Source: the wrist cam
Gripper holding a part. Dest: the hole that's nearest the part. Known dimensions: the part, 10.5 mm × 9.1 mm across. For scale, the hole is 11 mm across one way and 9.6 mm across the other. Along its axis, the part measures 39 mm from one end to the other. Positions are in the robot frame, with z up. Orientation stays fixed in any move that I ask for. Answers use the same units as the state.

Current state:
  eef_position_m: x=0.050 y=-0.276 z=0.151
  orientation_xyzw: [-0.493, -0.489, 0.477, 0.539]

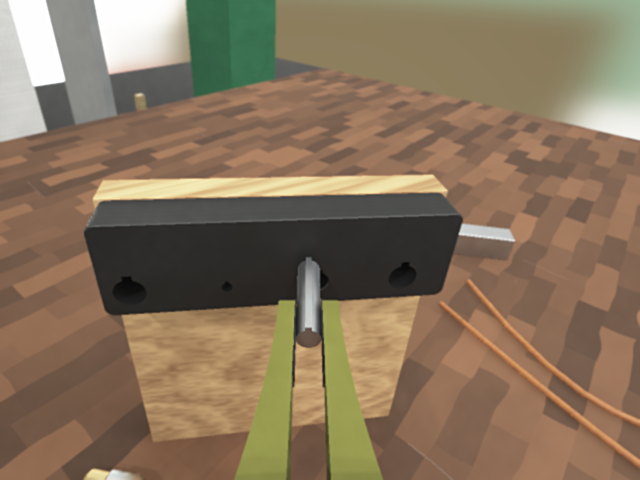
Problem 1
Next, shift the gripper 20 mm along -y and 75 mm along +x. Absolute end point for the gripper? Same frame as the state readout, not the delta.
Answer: x=0.125 y=-0.296 z=0.151
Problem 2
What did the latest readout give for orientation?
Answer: [-0.493, -0.489, 0.477, 0.539]
